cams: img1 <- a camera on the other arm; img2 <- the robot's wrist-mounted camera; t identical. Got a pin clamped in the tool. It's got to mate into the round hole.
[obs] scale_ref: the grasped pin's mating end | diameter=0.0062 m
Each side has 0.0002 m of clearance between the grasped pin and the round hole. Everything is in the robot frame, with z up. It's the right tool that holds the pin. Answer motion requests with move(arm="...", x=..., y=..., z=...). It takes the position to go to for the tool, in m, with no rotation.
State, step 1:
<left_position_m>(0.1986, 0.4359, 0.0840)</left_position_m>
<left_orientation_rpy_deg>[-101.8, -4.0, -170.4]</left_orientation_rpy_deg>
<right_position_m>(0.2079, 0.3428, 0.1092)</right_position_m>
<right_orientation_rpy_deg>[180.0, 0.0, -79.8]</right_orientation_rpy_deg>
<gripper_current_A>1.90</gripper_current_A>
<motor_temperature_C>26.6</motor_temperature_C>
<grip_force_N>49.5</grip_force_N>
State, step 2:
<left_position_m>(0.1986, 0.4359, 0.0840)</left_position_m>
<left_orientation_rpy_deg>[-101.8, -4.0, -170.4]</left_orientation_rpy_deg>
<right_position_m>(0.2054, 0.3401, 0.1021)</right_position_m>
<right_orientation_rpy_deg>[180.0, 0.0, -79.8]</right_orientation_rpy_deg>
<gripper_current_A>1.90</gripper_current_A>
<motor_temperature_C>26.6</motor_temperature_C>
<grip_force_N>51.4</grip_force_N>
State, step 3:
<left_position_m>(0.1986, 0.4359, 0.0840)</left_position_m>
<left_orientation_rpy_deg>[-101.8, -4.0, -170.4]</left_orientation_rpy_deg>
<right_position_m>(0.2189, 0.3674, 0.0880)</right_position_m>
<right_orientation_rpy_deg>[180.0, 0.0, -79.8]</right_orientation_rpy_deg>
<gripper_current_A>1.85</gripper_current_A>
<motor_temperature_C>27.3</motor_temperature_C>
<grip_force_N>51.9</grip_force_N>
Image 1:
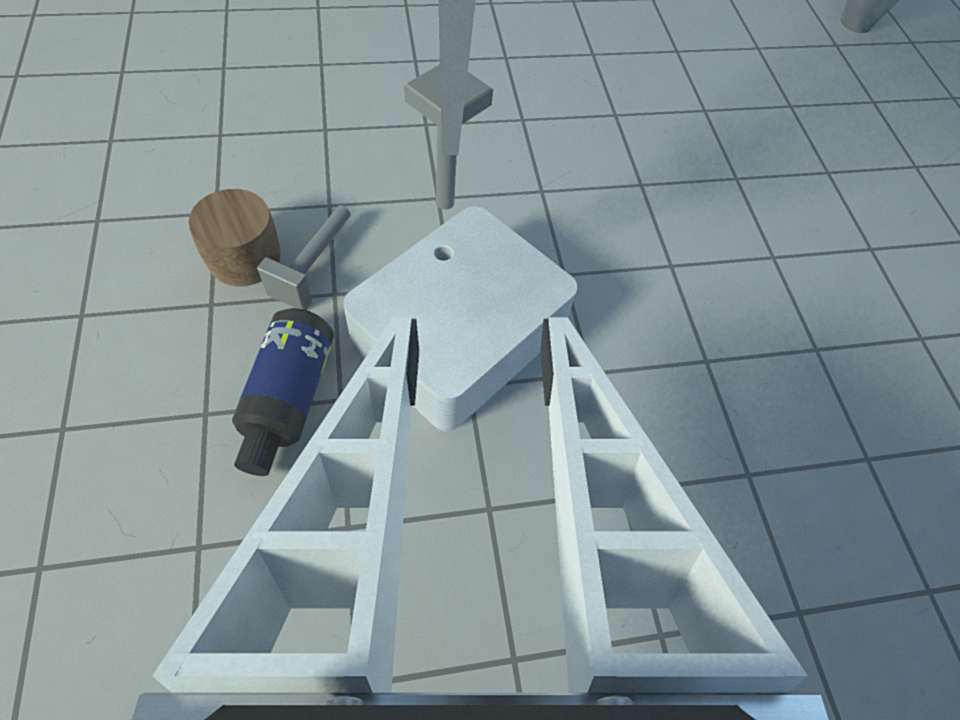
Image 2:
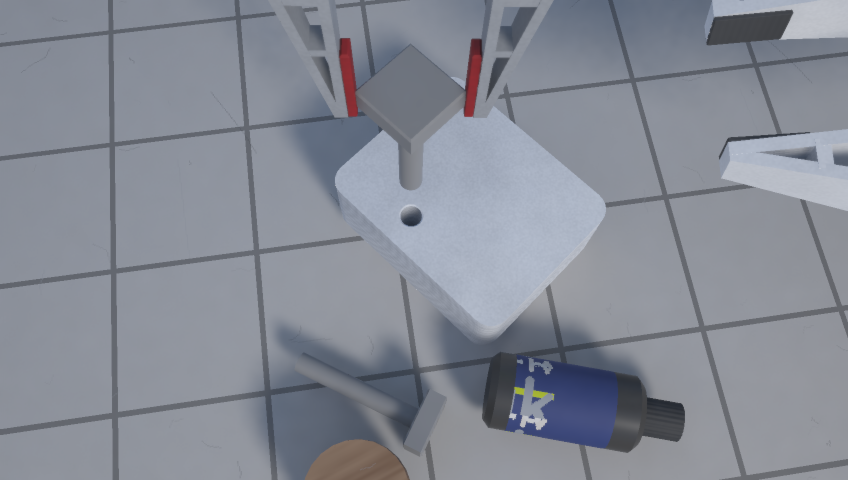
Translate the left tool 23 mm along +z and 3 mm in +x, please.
move(arm="left", x=0.2016, y=0.4359, z=0.1070)
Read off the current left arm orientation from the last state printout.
[-101.8, -4.0, -170.4]
